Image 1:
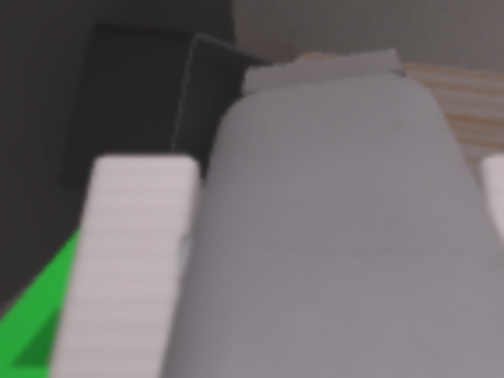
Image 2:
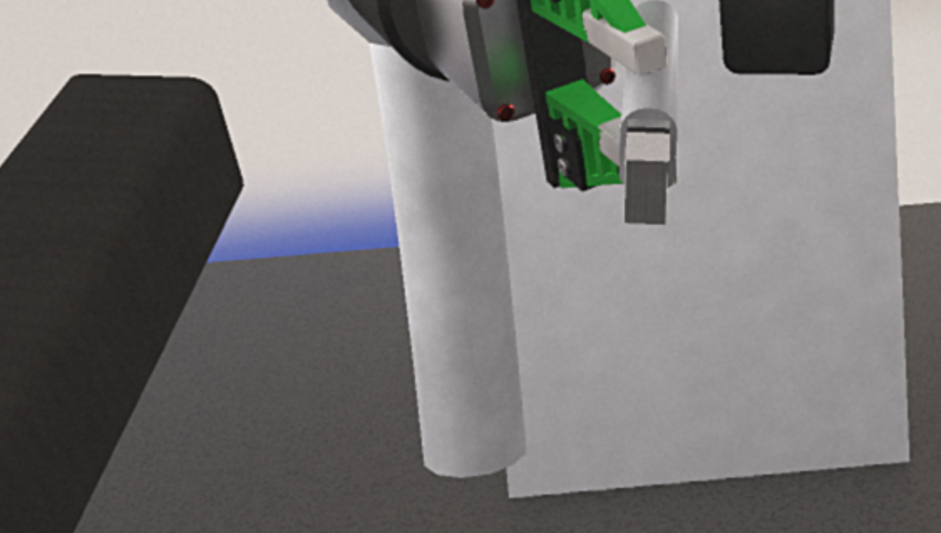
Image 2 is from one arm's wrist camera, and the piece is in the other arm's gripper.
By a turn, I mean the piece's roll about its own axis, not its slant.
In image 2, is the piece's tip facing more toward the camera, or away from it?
toward

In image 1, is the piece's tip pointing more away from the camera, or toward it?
away

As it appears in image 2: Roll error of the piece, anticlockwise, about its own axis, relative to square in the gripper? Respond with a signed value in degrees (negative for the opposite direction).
-7
